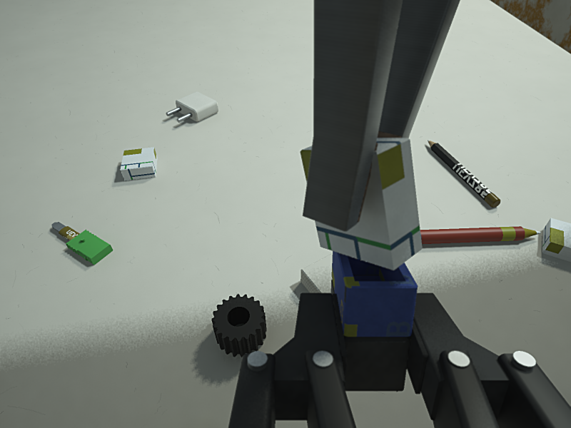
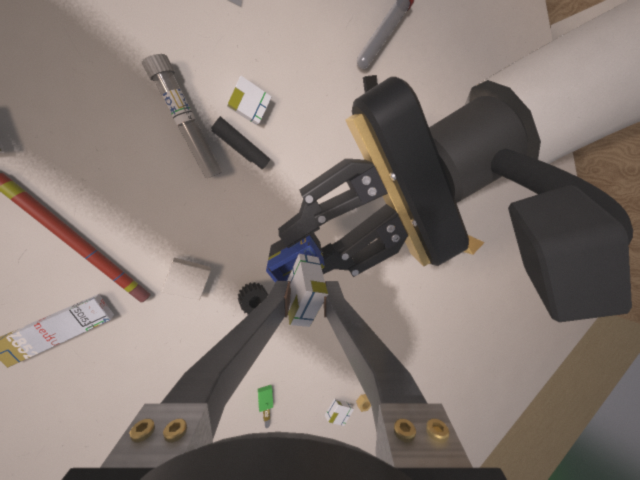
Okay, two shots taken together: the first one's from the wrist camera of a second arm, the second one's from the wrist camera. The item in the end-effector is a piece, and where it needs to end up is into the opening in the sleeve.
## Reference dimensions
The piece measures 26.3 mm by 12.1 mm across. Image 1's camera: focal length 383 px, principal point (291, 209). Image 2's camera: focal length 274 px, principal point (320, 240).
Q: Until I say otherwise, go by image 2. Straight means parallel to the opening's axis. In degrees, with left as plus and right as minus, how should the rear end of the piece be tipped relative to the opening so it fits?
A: +6°

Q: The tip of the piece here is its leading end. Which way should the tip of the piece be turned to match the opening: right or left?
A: Right

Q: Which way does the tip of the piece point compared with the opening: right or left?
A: Left

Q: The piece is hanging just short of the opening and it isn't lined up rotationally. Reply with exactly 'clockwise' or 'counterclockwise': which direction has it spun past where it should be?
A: counterclockwise

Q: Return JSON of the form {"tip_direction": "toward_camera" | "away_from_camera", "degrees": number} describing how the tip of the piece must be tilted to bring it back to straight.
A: {"tip_direction": "away_from_camera", "degrees": 11}

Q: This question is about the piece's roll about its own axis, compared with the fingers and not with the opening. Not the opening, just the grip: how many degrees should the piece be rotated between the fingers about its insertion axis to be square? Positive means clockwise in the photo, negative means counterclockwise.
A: -22°

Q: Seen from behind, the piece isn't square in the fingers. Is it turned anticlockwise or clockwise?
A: clockwise

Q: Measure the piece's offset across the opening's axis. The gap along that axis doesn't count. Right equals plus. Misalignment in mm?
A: 3 mm

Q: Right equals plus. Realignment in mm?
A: -3 mm
